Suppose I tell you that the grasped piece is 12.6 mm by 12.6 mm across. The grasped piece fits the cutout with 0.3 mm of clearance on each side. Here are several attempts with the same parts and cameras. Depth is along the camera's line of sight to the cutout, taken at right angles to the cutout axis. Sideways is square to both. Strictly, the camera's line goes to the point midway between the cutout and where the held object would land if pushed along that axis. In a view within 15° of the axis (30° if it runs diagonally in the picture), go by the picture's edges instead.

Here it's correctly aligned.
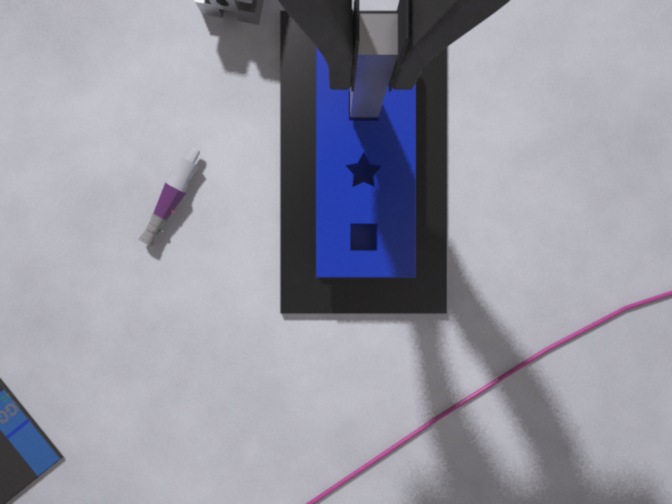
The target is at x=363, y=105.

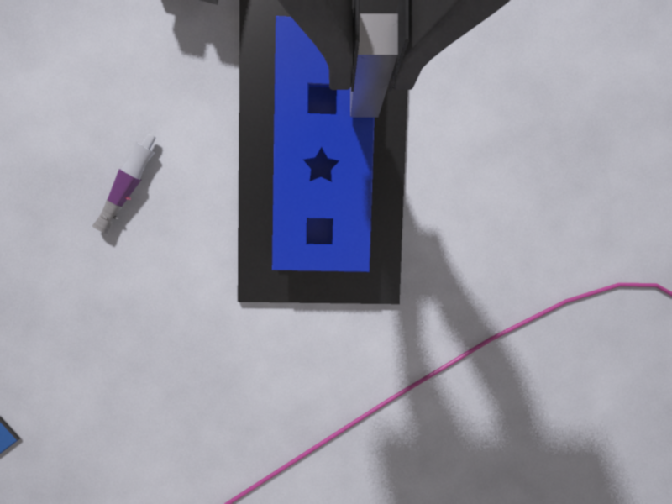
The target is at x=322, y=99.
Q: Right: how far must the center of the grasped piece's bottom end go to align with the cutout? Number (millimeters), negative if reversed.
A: -19
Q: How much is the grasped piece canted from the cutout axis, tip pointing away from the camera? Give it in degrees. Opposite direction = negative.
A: -4
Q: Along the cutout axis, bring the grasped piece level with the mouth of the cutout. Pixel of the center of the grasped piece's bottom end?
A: x=363, y=105
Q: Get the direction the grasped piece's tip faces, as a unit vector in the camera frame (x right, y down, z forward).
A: [0.00, 0.00, 1.00]

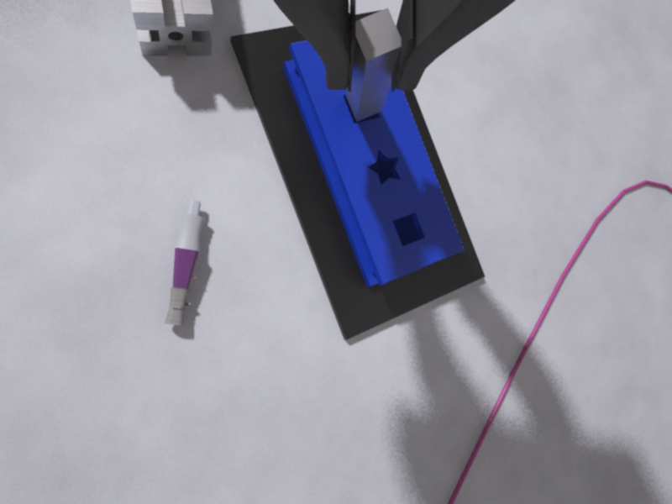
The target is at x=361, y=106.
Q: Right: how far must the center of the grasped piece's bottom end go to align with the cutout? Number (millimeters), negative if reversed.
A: 0
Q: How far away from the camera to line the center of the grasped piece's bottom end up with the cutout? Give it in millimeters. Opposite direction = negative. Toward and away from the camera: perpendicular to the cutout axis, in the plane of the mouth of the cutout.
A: 0
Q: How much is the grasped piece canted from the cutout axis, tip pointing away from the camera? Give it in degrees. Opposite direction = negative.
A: 17
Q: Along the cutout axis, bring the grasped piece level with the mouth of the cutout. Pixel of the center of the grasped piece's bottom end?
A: x=361, y=106
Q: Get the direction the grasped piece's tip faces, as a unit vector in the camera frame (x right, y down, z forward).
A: [0.00, 0.00, 1.00]

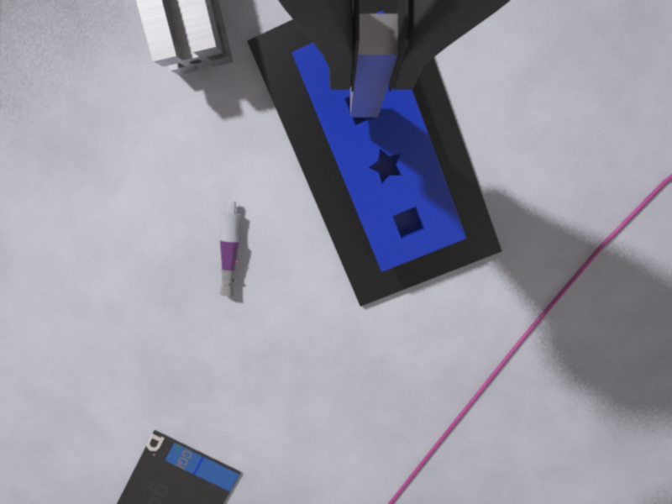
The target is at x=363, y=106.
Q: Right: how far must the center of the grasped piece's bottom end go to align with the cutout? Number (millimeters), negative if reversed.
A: 0
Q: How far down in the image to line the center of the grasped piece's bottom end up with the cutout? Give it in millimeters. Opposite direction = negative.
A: 0
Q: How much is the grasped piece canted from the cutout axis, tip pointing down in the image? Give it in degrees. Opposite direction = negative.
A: 11
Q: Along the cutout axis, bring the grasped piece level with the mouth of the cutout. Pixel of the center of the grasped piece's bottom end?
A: x=363, y=106
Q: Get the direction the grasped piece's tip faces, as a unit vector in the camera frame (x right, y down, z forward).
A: [0.00, 0.00, 1.00]

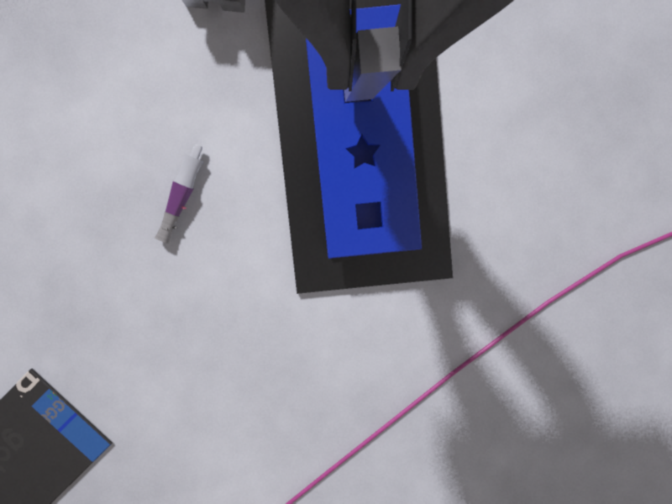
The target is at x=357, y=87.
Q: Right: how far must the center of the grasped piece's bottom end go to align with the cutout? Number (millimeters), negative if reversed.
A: 0
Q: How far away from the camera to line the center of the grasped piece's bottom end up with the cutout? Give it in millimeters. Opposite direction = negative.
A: 2
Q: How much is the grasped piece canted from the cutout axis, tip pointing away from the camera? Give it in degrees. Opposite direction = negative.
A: 6
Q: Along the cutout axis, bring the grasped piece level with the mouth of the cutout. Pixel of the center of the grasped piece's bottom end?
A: x=356, y=91
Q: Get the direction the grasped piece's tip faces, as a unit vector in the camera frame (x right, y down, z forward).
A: [-0.06, -0.20, 0.98]

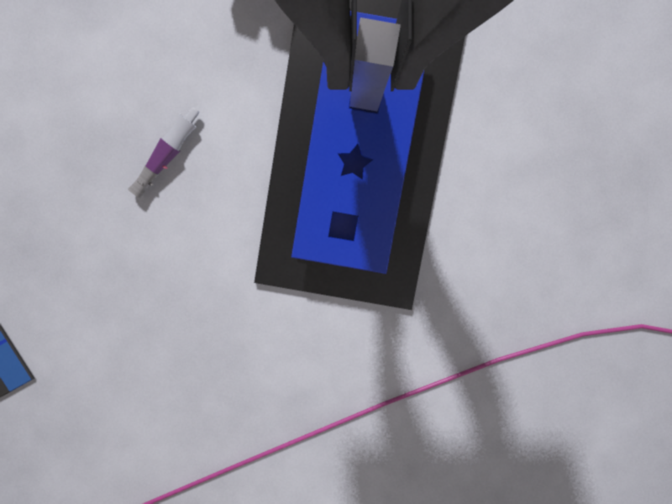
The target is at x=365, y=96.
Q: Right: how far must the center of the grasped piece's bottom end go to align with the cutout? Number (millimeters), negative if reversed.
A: 0
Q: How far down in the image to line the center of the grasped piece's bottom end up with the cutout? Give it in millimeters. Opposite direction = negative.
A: 0
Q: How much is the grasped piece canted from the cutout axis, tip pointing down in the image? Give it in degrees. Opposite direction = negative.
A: 0
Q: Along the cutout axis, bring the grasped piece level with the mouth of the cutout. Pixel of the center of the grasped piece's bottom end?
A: x=365, y=95
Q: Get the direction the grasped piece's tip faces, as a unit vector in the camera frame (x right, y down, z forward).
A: [0.02, -0.10, 0.99]

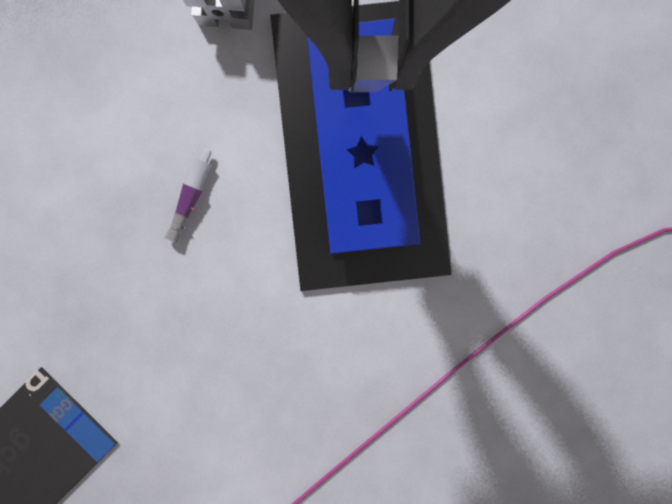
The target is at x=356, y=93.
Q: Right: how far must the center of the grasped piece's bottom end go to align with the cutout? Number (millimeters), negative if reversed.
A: -2
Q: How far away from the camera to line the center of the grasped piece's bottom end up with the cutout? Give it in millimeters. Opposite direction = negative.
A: 1
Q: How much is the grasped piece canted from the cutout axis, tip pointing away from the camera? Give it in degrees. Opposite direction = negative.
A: 16
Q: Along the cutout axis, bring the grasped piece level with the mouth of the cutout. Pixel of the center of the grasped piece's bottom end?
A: x=360, y=96
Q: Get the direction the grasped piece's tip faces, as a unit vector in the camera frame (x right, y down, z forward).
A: [-0.01, -0.30, 0.96]

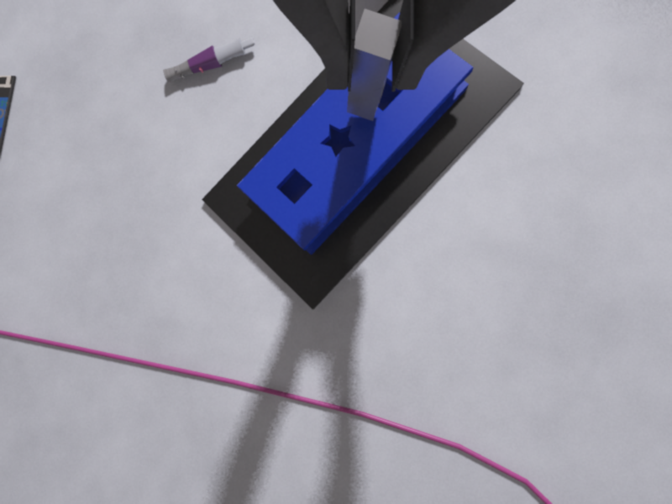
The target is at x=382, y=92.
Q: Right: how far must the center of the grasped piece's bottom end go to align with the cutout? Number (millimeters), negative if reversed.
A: 9
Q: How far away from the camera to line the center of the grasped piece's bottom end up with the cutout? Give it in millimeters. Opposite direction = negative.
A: 8
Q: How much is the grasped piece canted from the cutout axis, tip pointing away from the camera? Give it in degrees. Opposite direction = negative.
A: 9
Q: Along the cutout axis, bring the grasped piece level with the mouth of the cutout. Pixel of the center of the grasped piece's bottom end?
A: x=365, y=111
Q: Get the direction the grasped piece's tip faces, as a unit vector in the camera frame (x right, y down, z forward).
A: [0.00, 0.00, 1.00]
